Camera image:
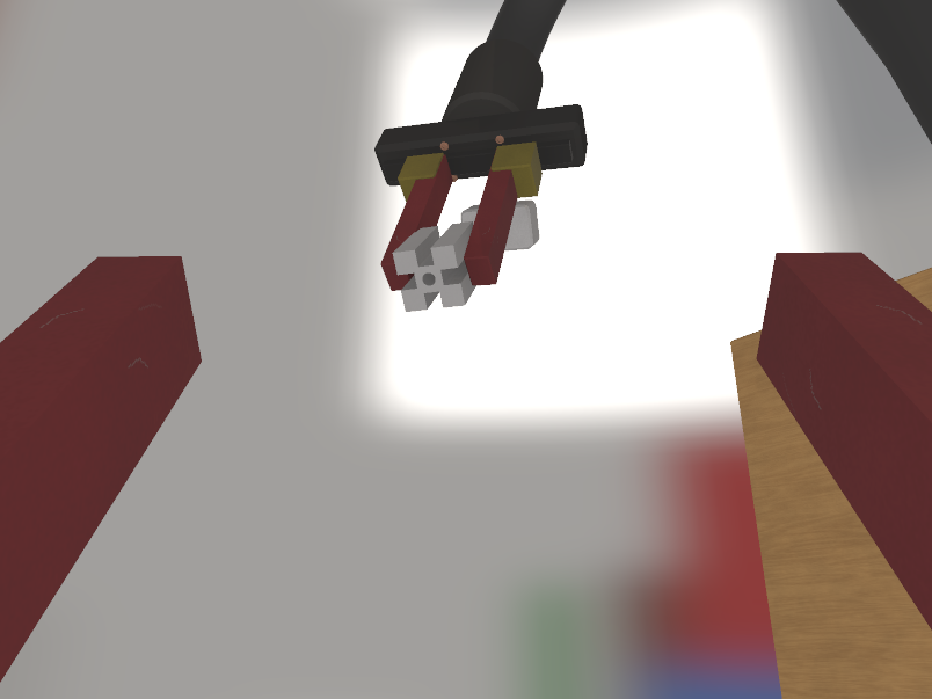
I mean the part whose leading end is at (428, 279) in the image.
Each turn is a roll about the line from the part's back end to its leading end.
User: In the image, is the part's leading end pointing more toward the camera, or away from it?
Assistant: Toward
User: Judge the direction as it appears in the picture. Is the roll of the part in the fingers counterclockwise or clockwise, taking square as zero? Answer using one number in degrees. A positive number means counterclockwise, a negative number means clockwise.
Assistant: 2
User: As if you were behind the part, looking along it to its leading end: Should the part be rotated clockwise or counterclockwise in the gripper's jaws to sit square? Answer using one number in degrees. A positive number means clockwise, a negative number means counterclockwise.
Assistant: -2
